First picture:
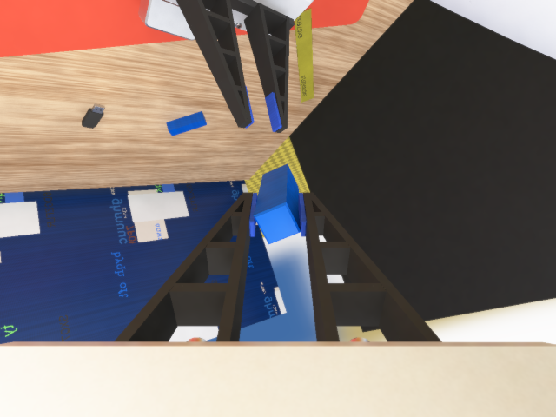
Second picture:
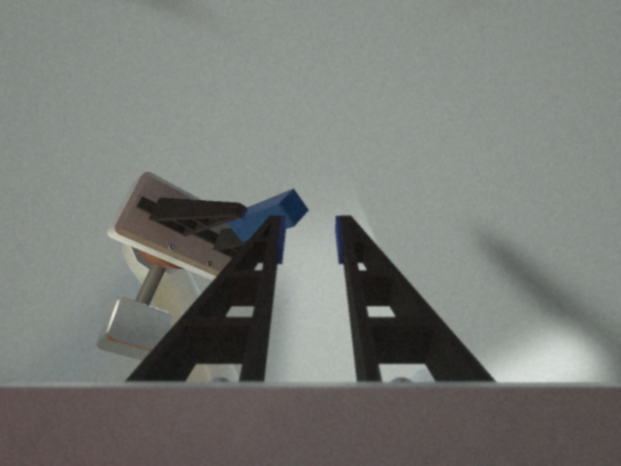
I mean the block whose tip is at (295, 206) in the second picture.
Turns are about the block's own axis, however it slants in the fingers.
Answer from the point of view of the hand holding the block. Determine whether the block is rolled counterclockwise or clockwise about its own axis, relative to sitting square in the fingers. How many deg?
Counterclockwise, 25 degrees

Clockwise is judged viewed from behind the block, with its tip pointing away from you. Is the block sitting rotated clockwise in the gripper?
No

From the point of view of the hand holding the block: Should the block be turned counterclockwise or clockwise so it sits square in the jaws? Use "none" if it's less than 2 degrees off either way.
Clockwise
